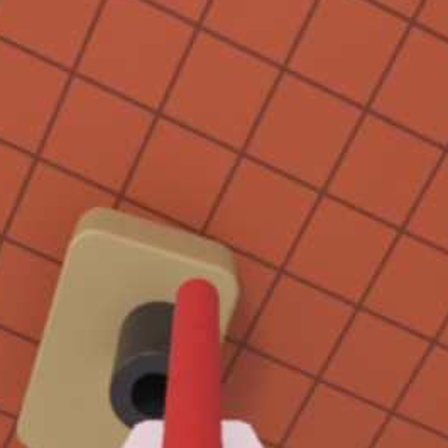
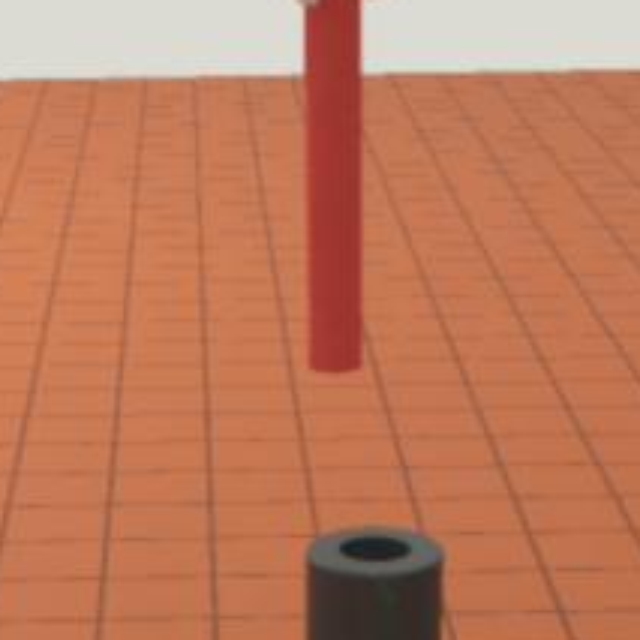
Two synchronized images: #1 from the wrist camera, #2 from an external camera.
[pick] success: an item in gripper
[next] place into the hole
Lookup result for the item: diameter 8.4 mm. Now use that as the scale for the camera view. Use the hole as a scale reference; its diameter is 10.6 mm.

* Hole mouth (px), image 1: (154, 395)
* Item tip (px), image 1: (197, 299)
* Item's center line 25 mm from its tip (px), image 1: (195, 347)
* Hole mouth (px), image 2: (374, 548)
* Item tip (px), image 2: (335, 365)
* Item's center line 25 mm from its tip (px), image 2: (333, 202)
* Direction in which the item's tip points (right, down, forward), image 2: [0.03, 0.92, 0.40]
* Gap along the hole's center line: 18.9 mm
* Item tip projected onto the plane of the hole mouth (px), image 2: (334, 483)
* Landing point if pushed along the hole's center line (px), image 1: (197, 269)

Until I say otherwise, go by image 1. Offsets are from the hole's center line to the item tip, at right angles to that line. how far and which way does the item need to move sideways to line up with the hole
7.8 mm left

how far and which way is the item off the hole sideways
7.8 mm right

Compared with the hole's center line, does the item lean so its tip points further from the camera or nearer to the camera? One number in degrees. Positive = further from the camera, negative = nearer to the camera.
0

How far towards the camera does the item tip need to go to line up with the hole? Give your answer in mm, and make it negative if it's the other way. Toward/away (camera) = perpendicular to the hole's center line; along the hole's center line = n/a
-28.7

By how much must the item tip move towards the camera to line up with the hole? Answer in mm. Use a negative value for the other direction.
-28.7
